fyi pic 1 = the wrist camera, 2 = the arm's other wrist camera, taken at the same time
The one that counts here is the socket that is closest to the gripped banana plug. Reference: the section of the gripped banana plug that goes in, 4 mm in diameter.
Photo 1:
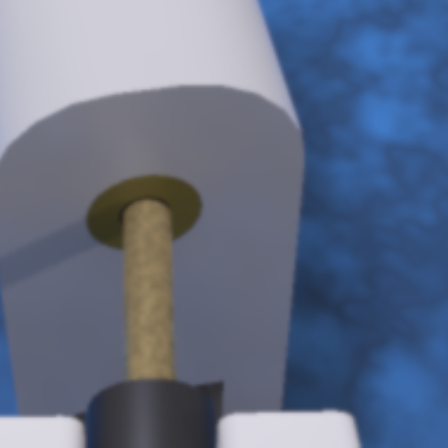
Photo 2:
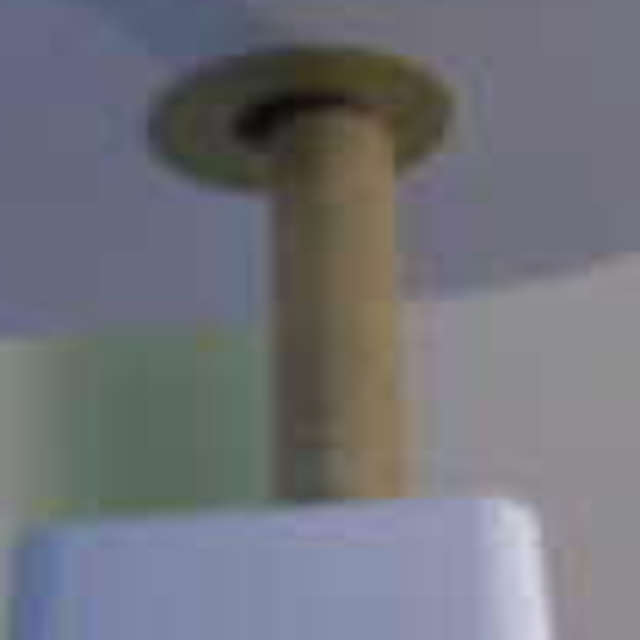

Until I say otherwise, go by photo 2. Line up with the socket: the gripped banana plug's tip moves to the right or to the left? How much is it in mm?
left, 1 mm
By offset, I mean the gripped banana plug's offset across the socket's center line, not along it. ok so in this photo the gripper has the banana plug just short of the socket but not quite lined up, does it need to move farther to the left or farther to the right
farther to the left
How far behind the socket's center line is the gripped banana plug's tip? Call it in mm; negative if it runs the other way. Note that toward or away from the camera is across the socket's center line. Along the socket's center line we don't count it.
0
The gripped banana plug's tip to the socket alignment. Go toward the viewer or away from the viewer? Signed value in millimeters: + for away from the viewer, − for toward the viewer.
0
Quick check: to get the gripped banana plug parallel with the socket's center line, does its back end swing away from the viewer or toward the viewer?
away
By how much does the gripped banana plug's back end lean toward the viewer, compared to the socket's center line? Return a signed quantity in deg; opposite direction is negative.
+8.2
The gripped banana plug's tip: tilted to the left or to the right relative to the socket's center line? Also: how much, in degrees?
right, 2.2°
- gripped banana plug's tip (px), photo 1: [147, 209]
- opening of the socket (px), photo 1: [144, 213]
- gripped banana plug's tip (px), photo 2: [329, 132]
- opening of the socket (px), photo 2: [299, 122]
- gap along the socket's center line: 0 mm
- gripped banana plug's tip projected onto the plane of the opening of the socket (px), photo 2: [329, 122]
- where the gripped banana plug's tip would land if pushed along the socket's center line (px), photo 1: [146, 206]
